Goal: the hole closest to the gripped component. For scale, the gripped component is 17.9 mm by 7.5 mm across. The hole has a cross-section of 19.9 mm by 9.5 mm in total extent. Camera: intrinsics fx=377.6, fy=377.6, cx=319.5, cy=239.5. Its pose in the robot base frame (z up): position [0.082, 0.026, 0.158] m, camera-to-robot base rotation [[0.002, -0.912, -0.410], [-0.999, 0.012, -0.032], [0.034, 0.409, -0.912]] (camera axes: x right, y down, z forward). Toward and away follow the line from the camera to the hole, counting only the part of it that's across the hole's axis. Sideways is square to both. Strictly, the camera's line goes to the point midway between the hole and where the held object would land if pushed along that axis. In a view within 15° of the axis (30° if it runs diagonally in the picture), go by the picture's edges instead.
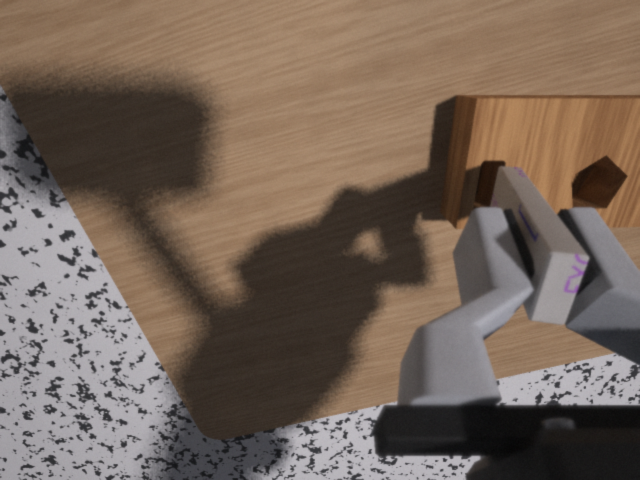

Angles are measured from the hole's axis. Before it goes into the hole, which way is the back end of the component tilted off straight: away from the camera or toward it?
The back end is tilted 13° toward the camera.
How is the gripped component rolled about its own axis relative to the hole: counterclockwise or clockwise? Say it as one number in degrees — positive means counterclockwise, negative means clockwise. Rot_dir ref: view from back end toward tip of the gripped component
0
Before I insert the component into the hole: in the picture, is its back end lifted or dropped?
Dropped
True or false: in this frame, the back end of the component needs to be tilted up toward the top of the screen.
True
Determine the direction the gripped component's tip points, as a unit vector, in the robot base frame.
[0.05, -0.28, -0.96]
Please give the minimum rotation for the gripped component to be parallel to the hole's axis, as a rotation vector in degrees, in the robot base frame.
[16, 3, 0]
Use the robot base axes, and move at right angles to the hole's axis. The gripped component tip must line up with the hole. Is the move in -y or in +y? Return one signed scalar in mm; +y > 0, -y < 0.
1.5
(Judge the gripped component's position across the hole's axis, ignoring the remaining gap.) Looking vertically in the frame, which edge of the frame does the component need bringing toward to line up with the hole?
The bottom edge
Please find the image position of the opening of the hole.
(489, 186)
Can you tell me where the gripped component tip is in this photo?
(504, 190)
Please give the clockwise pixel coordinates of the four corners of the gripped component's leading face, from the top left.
(500, 167), (519, 168), (508, 212), (490, 211)
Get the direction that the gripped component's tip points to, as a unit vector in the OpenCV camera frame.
[0.25, -0.45, 0.86]
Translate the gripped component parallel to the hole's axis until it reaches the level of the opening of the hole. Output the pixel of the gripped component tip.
(493, 183)
